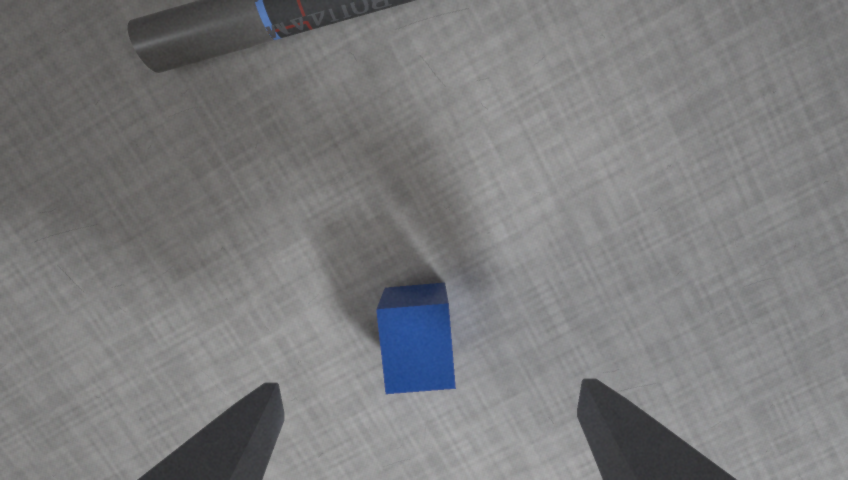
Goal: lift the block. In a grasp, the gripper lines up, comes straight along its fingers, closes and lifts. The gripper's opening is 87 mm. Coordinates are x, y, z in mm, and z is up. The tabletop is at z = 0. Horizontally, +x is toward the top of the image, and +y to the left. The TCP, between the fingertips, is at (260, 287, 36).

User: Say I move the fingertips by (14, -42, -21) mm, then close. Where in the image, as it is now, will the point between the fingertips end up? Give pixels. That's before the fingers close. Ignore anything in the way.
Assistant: (555, 328)

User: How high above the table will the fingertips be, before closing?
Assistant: 15 mm

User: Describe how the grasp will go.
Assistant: A finger hits the block on the way in.

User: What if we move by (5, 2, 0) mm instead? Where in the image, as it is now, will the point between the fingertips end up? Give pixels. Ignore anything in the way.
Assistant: (423, 380)

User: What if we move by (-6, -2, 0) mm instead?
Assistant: (437, 417)

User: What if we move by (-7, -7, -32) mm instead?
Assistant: (448, 370)

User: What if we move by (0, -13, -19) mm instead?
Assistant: (469, 368)

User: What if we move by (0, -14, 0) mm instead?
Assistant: (477, 398)
